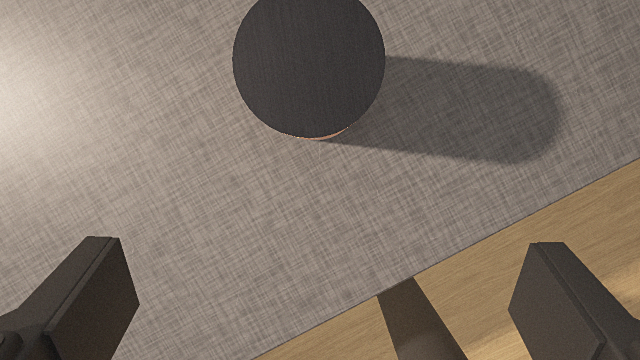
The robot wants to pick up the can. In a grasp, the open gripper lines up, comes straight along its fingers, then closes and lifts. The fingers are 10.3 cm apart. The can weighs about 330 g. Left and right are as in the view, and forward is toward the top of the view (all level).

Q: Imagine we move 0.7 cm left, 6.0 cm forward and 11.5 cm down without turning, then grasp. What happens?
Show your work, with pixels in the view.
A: Open fingertips: (216, 95) and (407, 96)
Their height above the table: 8.0 cm
Way in: clear.
The fingers overlap it by 4.8 cm from their tips.
Width at the pads: 6.5 cm
Once gripped, the pads press on it head-on.
Weight: about 330 g
Center of mass: (312, 82)
The pads can hold that.
Answer: It's held firmly, and lifts cleanly.
